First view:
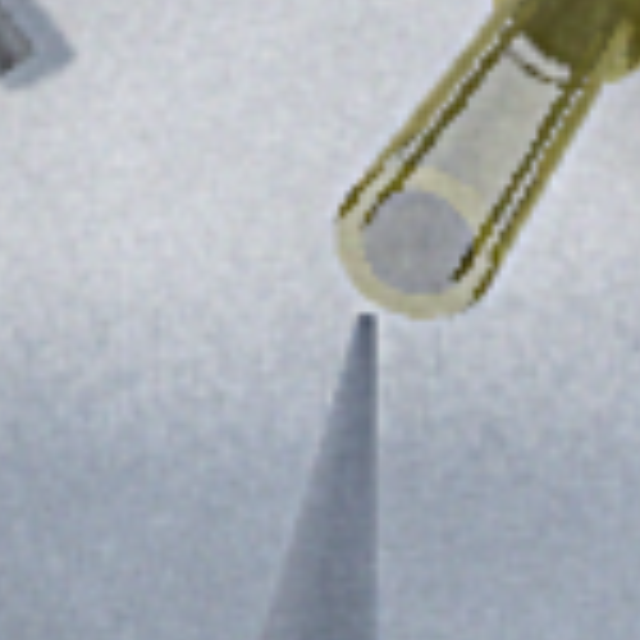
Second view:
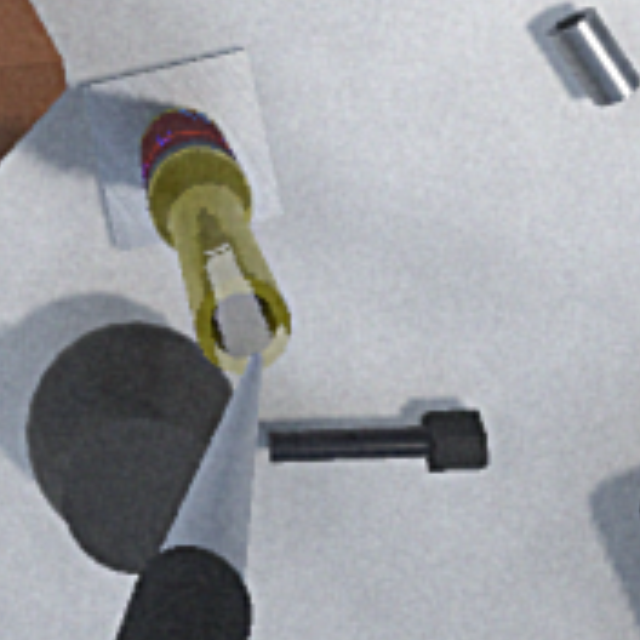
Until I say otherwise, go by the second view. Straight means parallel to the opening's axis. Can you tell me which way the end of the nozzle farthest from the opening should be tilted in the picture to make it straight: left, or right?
Right

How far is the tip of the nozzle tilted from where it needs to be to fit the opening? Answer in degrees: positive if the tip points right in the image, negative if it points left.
+12°

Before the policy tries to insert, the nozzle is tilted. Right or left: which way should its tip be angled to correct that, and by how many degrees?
Left, 12 degrees

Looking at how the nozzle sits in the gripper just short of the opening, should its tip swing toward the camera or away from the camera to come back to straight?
Its tip should swing 4° toward the camera.

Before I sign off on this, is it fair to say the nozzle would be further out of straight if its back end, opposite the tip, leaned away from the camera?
No
